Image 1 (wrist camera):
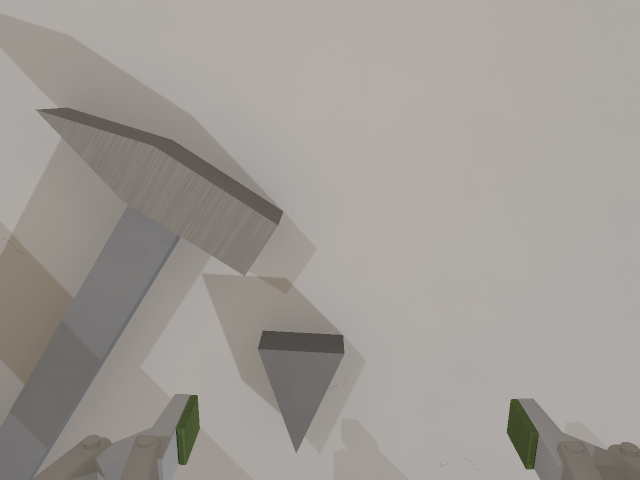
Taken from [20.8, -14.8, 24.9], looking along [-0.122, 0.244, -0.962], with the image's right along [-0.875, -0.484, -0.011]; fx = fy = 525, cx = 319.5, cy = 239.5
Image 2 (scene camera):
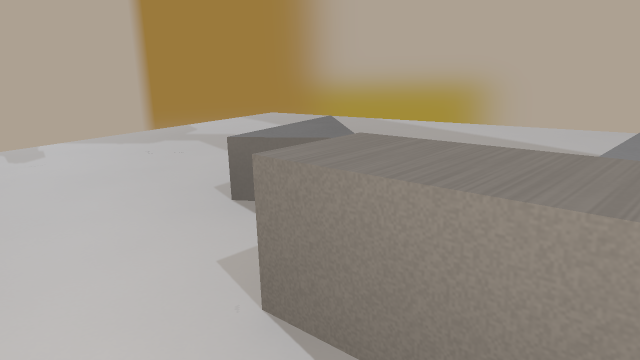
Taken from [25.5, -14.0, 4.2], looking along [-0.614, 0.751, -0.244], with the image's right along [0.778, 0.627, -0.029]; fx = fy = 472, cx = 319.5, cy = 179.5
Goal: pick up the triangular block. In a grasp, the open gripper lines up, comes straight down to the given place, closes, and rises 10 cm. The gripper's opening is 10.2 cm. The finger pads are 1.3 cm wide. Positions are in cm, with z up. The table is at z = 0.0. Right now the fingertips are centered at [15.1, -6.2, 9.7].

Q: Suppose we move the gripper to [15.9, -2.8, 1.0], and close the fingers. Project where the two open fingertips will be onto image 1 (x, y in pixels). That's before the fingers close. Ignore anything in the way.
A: [195, 356] and [397, 358]

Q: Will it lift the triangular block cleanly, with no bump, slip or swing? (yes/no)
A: yes

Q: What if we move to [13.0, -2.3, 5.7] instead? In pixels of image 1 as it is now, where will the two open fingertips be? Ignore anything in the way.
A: [225, 448] and [464, 452]

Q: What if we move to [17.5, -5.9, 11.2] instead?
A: [109, 412] and [449, 417]
